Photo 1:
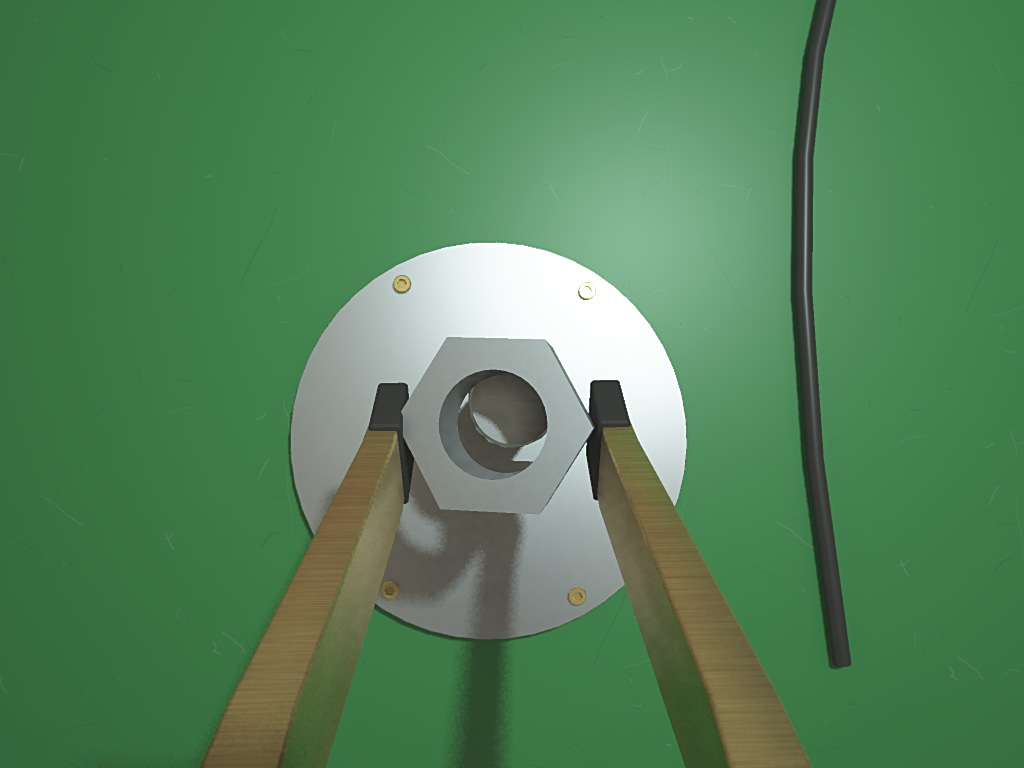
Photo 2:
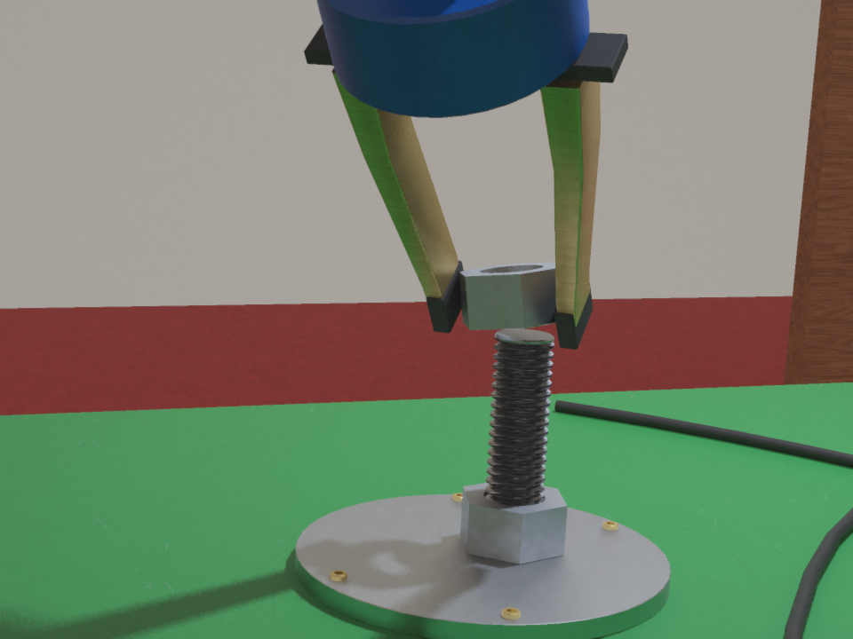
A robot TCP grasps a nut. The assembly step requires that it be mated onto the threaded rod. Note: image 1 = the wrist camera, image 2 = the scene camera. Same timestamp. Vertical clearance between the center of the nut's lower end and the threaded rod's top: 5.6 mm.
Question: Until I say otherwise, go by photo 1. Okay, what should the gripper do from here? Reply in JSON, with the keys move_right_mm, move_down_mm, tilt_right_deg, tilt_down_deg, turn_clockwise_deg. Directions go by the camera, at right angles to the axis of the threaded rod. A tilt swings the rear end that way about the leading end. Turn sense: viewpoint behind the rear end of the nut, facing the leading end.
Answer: {"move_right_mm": 2.1, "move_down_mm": -5.4, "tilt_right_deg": 9, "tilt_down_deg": 0, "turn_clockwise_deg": 0}
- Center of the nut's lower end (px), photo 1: [505, 423]
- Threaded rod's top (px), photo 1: [513, 401]
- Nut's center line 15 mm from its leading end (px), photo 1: [496, 424]
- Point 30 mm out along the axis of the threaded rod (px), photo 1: [516, 400]
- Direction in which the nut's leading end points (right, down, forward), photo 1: [0.14, 0.04, 0.99]
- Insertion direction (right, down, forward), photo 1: [-0.02, 0.04, 1.00]
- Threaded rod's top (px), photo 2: [524, 334]
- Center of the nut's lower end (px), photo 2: [515, 321]
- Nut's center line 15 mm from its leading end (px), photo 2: [512, 283]
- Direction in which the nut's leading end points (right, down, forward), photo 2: [0.09, 0.99, 0.12]
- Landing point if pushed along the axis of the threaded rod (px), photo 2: [514, 336]
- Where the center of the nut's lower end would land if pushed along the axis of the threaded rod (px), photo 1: [505, 423]
